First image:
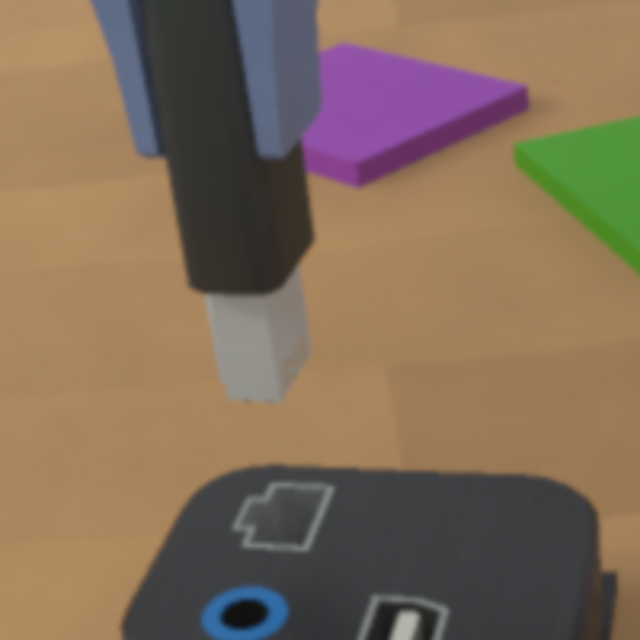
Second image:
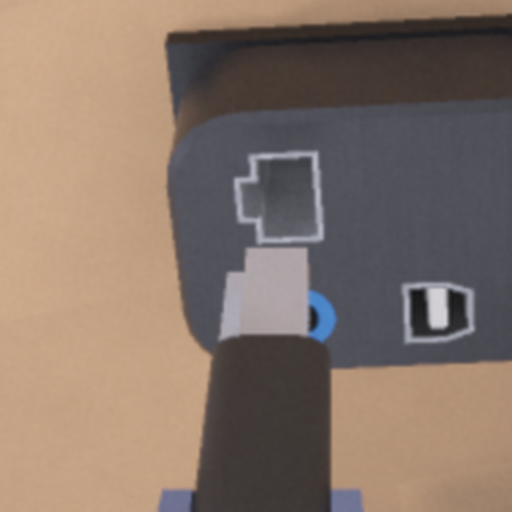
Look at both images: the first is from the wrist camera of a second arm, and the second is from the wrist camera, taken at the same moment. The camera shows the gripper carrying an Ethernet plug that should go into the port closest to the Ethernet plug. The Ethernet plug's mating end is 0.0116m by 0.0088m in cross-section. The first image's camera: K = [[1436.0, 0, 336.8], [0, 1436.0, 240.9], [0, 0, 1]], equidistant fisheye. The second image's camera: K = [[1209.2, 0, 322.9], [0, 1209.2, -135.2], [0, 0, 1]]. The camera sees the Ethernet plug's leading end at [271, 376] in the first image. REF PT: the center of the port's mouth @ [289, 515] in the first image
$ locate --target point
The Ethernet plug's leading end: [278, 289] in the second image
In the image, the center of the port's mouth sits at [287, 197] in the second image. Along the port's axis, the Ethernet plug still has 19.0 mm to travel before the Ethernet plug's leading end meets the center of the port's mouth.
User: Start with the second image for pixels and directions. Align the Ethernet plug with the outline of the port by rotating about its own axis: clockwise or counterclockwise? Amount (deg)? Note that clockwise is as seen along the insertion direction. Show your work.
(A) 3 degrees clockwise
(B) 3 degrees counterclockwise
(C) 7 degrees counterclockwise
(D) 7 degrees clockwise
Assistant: Across its tip, its midline runs from [238, 289] to [318, 289]
Matched to the port, that would run from [238, 291] to [318, 287]
So it's rolled about 3° clockwise
So: B

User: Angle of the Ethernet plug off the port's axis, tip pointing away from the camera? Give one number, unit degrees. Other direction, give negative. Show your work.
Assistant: Tip at [278, 289]
20 mm back along its center line: [269, 434]
If it were straight, that would be at [269, 434]
The difference has a component of 0.0 px farther from the camera
At about 7.98 px/mm, that's 0.0 / 7.98 = 0.0 mm
Its rear end leans asin(0.0 / 20) = 0° that way
So: 0

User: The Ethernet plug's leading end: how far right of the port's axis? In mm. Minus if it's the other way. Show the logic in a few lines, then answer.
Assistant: Tip at [278, 289], port at [287, 197]
Gap along the axis ≈ 19.0 mm
Pushed straight in, it lands at [284, 183]
Its miss has a component of 3.4 px left
Scale that way ≈ 7.97 px/mm
Offset = 3.4 / 7.97 = 0.4 mm
So: -0.4

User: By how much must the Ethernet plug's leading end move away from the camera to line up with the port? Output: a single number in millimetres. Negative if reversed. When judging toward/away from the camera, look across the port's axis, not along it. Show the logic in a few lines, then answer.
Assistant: The second image: tip at [278, 289], port at [287, 197]
The first image: tip at [271, 376], port at [289, 515]
Let g be the gap along the axis, d the offset away from the second image's camera, and s the offset to the right in the second image
s ≈ -0.4 mm
In the second image it looks 9.8 mm out along the axis: 0.6 g + 0.8 d = 9.8
In the first image it looks 16.7 mm out along the axis: 0.81 g - 0.52 d - 0.27 s = 16.7
Solving: g = 19.1 mm, d = -2.1 mm
So: 2.1

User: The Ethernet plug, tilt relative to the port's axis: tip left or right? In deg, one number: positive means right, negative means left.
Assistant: 0

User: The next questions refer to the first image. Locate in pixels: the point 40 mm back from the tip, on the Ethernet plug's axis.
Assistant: [221, 57]

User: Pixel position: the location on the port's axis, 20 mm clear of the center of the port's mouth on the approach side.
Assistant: [266, 379]

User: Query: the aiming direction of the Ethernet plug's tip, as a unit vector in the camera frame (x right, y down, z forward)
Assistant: [0.12, 0.90, 0.42]

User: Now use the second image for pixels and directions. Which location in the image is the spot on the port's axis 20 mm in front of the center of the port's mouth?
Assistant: [281, 310]

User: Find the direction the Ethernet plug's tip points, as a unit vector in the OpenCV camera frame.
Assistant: [0.01, -0.37, 0.93]

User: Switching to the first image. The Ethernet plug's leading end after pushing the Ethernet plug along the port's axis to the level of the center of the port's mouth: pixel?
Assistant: [292, 505]
